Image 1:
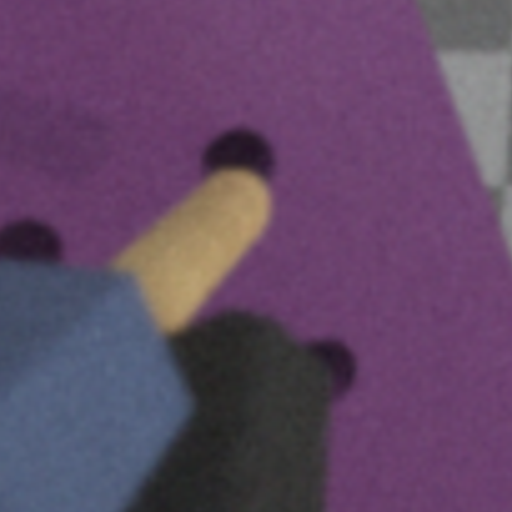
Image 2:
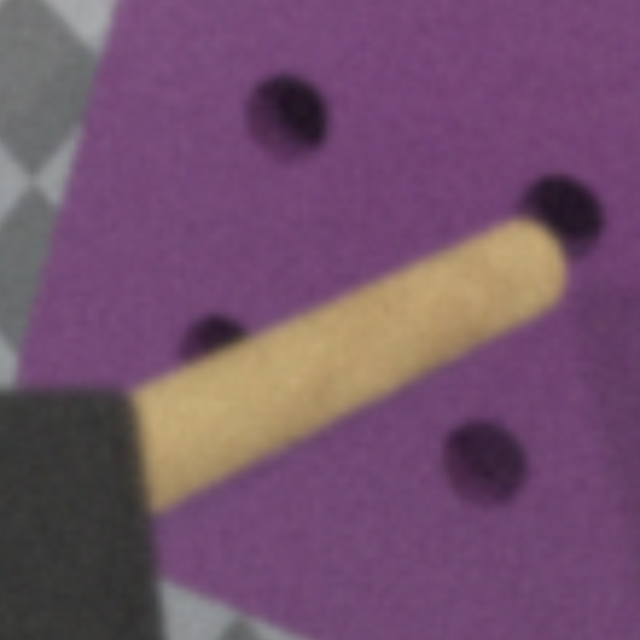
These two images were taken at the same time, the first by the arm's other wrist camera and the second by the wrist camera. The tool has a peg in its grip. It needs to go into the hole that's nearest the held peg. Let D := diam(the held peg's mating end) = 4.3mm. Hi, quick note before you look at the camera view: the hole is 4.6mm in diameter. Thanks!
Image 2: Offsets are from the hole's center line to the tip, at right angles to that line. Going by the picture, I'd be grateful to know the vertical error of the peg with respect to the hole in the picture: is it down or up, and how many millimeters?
Down, 1 mm
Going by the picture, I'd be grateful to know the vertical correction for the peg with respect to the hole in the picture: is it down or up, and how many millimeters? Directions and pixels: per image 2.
Up, 1 mm
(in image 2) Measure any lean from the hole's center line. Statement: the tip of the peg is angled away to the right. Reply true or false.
true
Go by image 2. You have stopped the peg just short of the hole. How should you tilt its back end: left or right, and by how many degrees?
Right, 18°
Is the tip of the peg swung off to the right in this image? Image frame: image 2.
Yes.
